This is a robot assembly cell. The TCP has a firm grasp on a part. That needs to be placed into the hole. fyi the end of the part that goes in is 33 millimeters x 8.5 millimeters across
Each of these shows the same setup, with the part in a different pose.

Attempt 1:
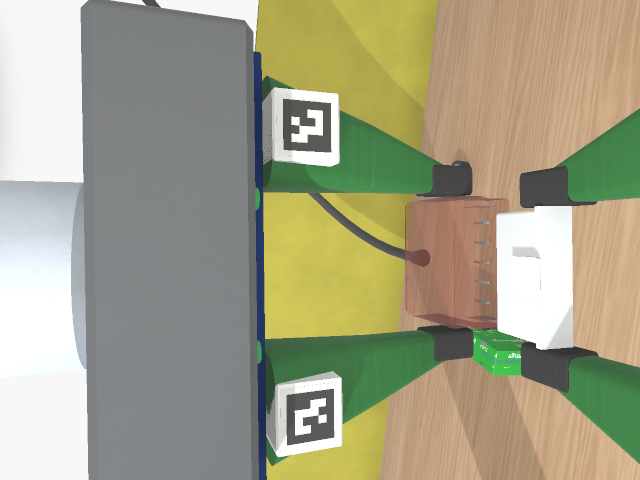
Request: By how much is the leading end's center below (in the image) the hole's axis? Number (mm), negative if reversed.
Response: 2.1
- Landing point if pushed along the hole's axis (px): [491, 270]

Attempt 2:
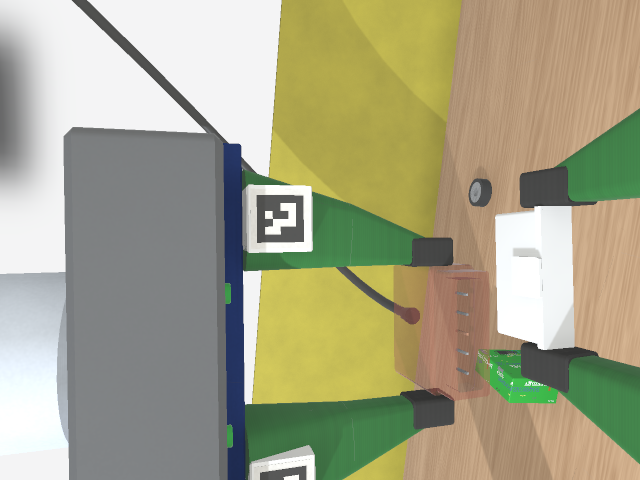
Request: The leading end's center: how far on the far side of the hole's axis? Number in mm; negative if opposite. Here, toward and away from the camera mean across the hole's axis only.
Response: 0.0
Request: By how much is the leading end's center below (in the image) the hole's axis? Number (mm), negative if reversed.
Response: -20.0
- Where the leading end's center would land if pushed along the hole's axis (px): [483, 270]

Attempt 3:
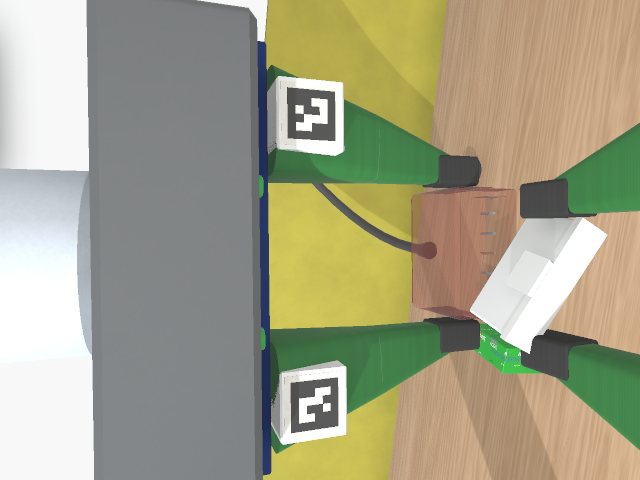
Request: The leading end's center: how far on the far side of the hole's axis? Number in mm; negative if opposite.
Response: -0.7
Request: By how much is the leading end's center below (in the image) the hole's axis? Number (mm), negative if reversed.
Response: 3.5
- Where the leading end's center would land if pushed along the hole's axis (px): [495, 265]

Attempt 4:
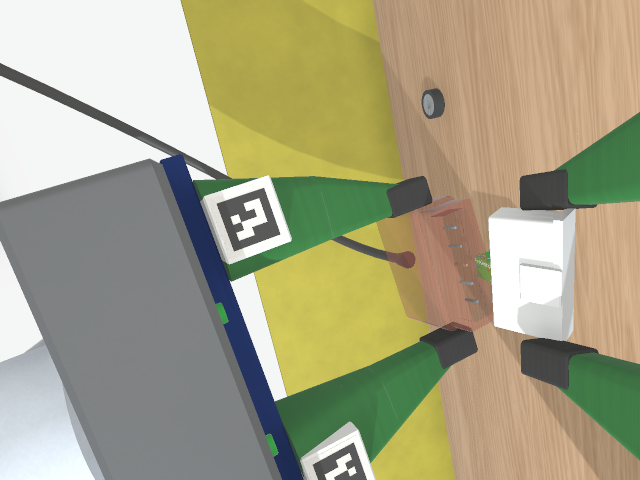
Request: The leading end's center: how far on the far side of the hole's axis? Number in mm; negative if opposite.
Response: -0.2
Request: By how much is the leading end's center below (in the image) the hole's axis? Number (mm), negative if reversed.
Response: 0.1
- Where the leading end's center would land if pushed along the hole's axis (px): [469, 265]

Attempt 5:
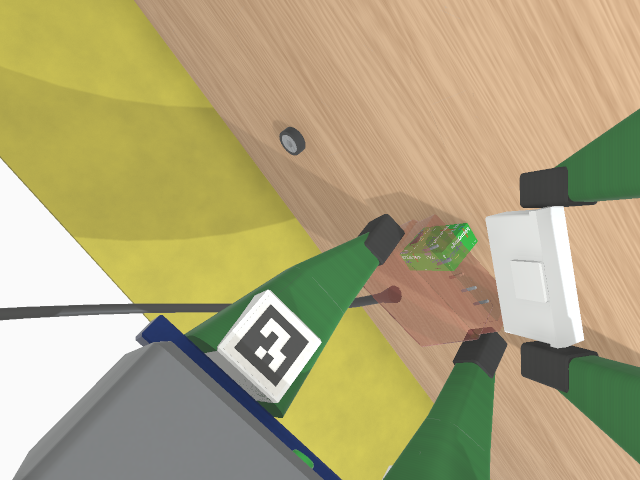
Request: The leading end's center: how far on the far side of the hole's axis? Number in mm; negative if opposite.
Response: 1.8
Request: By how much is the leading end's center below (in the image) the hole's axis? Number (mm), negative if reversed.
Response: 2.9
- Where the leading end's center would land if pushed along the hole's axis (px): [474, 280]

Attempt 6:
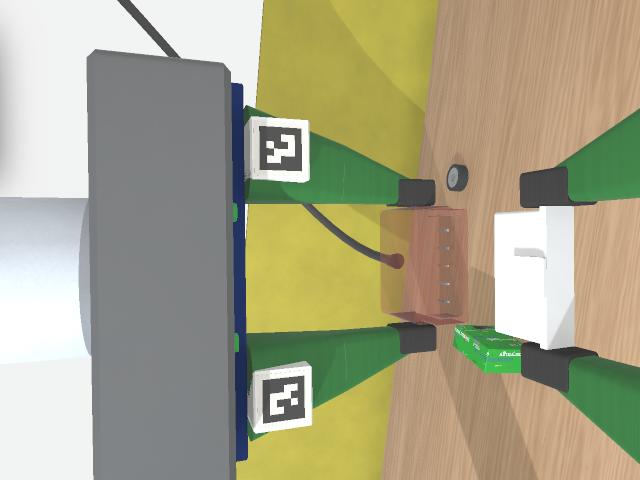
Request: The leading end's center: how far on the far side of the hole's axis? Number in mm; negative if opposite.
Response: 0.0
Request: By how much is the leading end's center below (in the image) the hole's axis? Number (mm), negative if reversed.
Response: 0.0
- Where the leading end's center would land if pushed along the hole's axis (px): [451, 266]
